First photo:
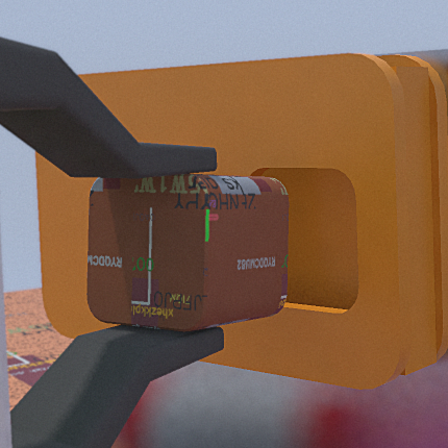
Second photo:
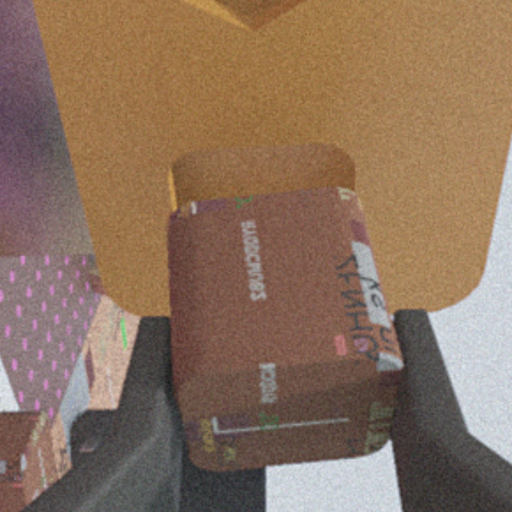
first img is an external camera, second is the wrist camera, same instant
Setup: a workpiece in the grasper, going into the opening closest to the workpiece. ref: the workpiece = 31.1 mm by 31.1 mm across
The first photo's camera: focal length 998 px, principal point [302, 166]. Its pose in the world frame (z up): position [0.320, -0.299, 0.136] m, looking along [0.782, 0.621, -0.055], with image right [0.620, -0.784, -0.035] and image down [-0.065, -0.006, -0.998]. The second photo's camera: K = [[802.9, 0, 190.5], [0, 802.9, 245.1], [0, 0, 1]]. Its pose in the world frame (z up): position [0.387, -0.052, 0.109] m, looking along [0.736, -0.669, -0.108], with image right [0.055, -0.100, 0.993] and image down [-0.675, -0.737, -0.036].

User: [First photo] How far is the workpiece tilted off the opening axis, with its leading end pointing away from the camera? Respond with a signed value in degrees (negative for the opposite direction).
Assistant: +9
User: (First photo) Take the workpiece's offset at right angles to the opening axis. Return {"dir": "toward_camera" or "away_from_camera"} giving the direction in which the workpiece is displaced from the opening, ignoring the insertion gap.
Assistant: {"dir": "away_from_camera"}
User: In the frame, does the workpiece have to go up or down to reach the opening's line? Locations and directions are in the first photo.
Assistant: It has to go down in the frame.
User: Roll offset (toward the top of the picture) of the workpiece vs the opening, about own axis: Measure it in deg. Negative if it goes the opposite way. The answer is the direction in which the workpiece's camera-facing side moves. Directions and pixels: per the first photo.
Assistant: 0
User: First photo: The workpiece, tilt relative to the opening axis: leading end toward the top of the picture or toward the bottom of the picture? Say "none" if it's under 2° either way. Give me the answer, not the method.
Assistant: down
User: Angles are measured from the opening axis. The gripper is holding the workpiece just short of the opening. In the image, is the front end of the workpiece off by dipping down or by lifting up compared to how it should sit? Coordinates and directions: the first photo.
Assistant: down
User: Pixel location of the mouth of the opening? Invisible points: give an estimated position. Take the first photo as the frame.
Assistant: [299, 238]
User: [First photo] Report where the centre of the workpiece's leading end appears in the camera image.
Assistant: [231, 244]
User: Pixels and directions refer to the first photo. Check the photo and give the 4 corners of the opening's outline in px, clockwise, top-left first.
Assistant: [243, 167], [355, 168], [359, 316], [248, 302]
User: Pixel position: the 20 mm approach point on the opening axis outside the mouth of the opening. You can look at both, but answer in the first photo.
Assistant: [243, 249]
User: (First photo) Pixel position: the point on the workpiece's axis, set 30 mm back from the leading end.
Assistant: [146, 250]
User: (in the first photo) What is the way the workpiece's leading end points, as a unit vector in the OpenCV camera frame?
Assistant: [0.51, 0.03, 0.86]
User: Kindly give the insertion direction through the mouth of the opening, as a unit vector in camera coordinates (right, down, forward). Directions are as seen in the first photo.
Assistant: [0.62, -0.06, 0.78]
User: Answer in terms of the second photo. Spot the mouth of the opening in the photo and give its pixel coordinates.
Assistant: [263, 219]
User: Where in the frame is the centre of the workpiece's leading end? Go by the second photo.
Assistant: [264, 255]
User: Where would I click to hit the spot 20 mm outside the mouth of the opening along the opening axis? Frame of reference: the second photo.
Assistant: [264, 295]
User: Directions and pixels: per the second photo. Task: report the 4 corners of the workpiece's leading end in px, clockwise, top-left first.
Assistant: [165, 204], [359, 183], [349, 298], [185, 315]
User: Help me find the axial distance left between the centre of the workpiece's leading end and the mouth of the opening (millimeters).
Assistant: 16.8 mm
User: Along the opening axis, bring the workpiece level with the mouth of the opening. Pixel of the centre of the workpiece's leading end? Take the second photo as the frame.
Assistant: [263, 192]
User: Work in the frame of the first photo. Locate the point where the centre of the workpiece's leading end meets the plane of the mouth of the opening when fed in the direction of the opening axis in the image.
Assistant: [278, 235]
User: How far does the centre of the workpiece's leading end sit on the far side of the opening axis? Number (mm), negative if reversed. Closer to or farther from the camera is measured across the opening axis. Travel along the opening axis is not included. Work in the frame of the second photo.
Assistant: -6.5
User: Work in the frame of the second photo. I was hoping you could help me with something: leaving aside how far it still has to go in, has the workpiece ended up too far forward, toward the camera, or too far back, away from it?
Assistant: forward
